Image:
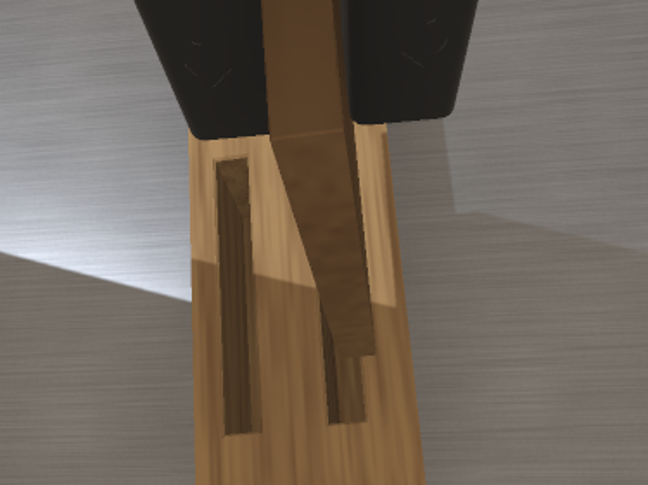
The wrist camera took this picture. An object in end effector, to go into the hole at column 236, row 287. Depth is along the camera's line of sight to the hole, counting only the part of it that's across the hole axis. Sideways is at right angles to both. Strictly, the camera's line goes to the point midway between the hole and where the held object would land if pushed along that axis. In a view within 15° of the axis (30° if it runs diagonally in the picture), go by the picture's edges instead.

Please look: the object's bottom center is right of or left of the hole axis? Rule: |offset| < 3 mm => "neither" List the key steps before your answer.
Bottom at (343, 196), hole at (236, 287)
Gap along the axis ≈ 17.8 mm
Pushed straight in, it lands at (353, 245)
Its miss has a component of 124.0 px right
Scale that way ≈ 4.92 px/mm
Offset = 124.0 / 4.92 = 25.2 mm
Answer: Right
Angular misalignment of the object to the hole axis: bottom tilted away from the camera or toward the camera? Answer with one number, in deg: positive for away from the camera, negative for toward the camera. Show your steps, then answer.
If it were straight, the object would be seen about 33° from end-on
It's seen about 32° from end-on
Its rear end leans 33 - 32 = 1° toward the camera, so its bottom points away from the camera
Answer: 1
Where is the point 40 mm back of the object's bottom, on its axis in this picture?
(312, 14)
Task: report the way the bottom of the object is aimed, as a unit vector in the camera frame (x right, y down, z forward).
[0.10, 0.23, 0.97]
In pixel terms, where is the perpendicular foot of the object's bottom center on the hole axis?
(209, 243)
